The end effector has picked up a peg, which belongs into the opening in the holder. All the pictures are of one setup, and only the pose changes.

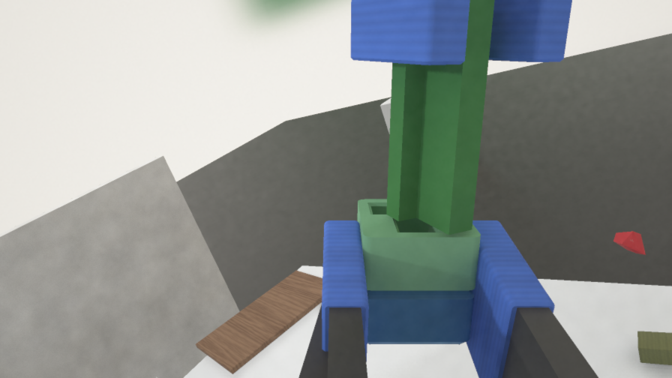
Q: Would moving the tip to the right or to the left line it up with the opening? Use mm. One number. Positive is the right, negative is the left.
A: -4
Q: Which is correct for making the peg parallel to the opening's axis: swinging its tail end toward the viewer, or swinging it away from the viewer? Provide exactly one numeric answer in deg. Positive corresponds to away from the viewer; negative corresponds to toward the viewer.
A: 0.0
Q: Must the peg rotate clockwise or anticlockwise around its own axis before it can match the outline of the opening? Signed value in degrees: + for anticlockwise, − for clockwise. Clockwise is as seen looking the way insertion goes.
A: -26.7
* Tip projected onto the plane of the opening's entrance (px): (436, 222)

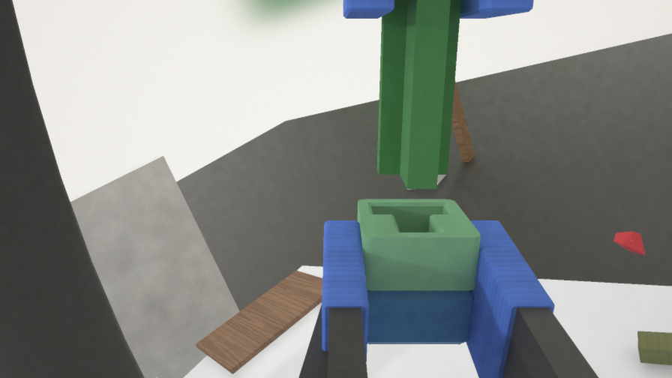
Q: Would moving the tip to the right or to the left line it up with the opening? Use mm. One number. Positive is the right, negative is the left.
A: 0
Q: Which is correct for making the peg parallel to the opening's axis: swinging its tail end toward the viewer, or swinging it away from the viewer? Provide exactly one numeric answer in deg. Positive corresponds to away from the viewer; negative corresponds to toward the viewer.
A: 0.0
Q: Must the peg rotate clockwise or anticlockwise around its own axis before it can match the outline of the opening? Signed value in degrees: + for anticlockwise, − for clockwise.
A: 0.0
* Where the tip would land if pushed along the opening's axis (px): (413, 216)
